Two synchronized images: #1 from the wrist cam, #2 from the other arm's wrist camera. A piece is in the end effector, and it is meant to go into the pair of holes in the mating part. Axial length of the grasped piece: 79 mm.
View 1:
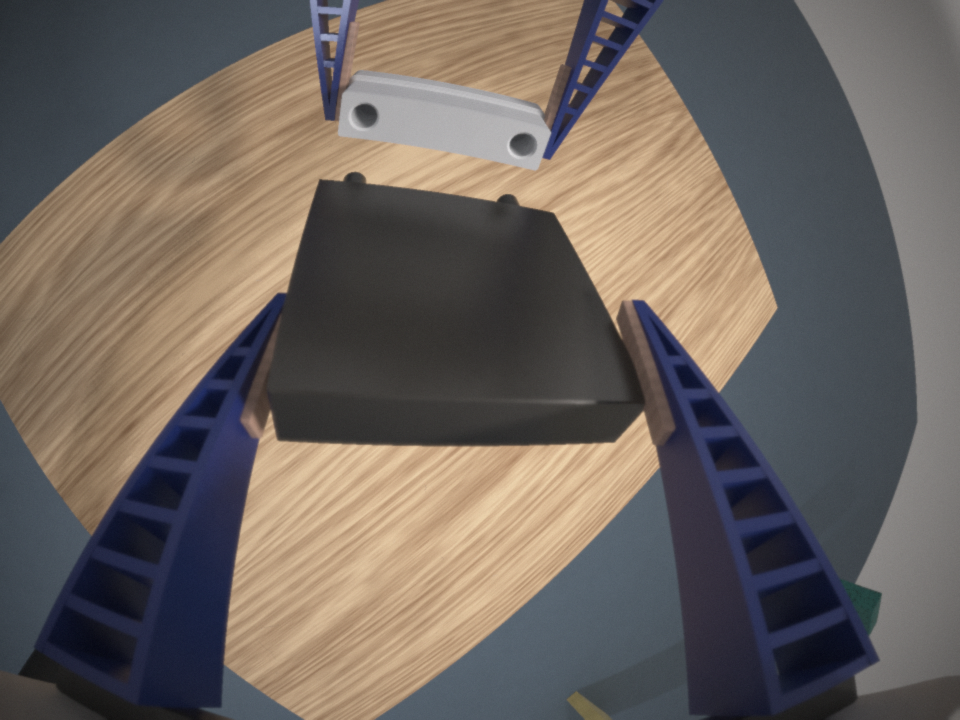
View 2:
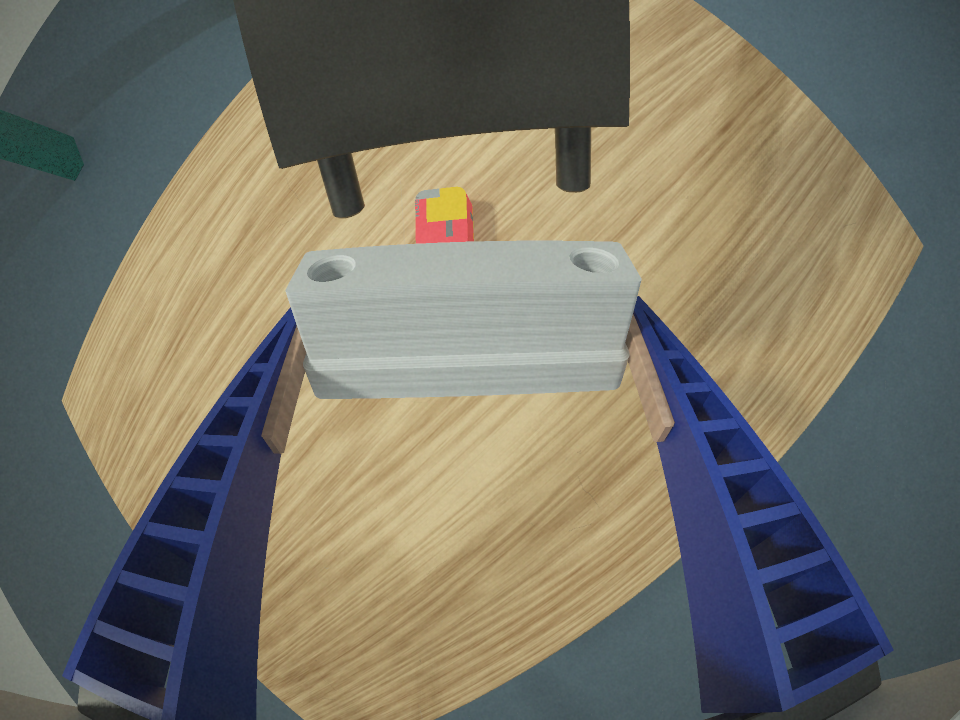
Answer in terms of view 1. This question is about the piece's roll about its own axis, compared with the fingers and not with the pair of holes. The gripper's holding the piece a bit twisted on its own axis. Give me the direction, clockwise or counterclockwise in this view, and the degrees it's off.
Clockwise, 13°

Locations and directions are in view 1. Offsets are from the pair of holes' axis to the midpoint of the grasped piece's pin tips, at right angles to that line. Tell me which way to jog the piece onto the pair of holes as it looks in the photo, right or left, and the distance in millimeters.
Right, 3 millimeters

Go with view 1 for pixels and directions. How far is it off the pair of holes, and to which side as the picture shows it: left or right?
3 mm to the left

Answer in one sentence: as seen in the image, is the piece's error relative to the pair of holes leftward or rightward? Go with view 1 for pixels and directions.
Its error is leftward.

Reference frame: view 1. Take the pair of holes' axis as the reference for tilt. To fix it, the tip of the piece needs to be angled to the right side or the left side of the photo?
It needs to be angled to the right side.

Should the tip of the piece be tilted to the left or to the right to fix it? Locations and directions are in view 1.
The tip should be tilted to the right.

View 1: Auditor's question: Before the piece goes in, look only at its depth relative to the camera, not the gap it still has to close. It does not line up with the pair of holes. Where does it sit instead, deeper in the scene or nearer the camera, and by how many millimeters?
Deeper in the scene, 18 mm

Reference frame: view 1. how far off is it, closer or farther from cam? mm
farther, 18 mm
